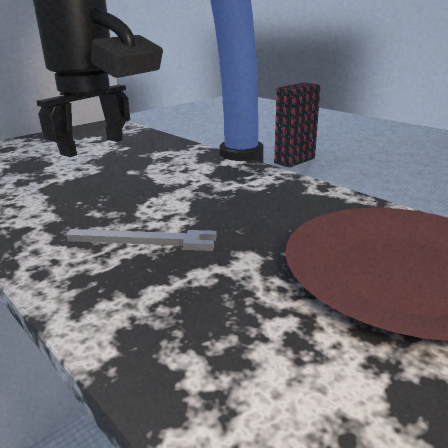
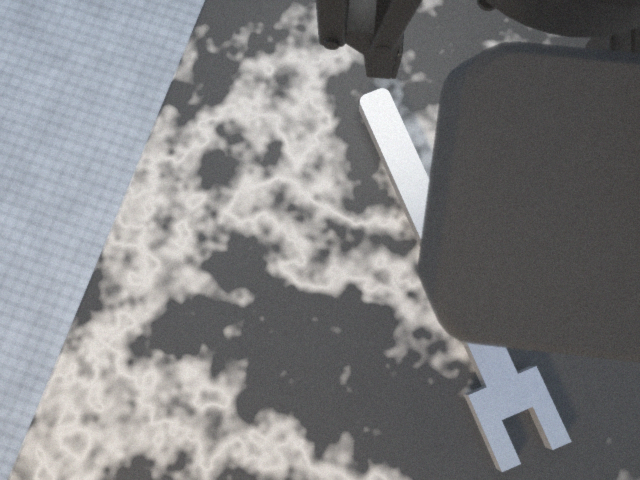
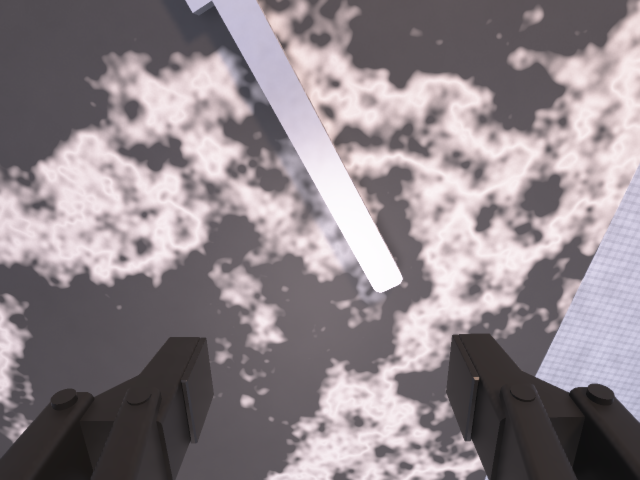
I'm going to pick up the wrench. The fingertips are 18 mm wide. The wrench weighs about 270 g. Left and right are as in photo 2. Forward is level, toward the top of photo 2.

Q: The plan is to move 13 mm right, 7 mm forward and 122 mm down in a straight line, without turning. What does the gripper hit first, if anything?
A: The wrench
